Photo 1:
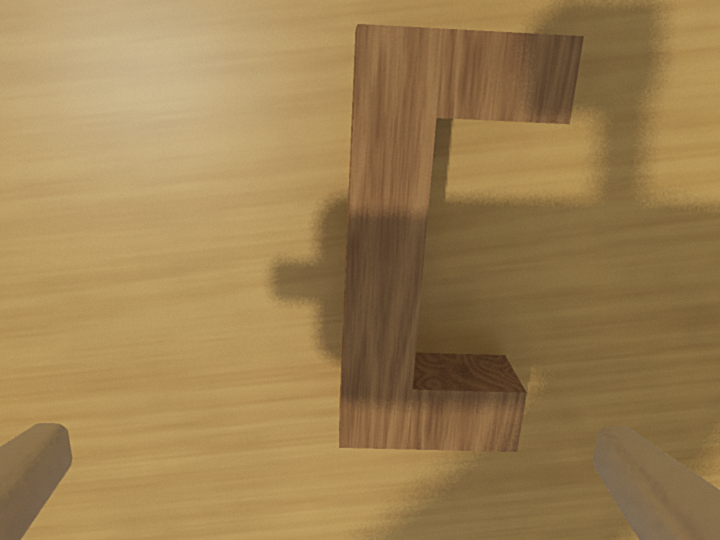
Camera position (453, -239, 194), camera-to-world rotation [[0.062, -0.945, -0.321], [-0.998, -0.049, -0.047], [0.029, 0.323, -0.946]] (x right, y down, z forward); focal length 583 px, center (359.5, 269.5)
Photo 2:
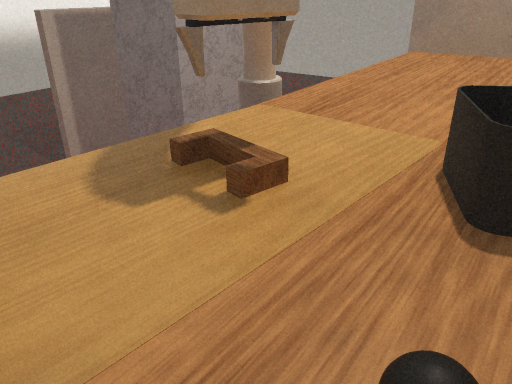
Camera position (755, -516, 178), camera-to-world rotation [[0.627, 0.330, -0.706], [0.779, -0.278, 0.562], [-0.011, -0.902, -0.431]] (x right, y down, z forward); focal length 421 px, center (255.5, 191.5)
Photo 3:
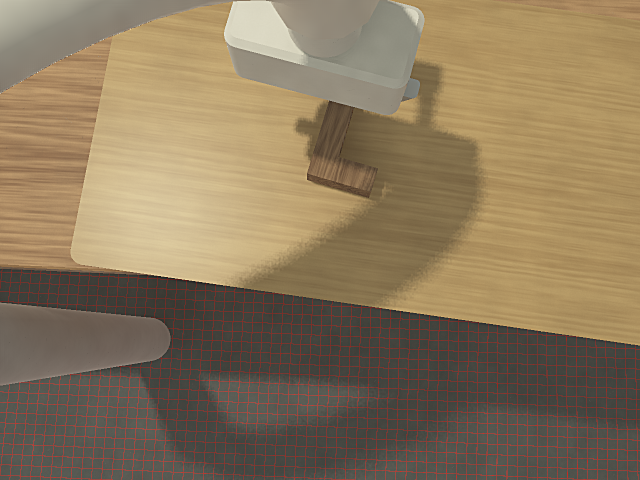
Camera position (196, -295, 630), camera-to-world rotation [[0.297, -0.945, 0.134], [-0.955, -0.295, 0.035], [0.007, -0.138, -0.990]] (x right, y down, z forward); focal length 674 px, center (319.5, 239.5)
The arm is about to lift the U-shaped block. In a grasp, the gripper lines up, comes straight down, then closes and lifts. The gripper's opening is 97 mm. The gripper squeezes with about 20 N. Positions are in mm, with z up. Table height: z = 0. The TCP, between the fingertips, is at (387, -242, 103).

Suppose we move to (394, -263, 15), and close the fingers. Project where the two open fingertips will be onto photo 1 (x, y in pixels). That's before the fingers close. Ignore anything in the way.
(257, 266) and (554, 270)

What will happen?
It's held firmly, and lifts cleanly.

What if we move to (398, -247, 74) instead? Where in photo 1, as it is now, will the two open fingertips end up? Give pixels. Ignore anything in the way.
(147, 326) and (577, 331)

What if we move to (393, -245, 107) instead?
(77, 435) and (630, 437)
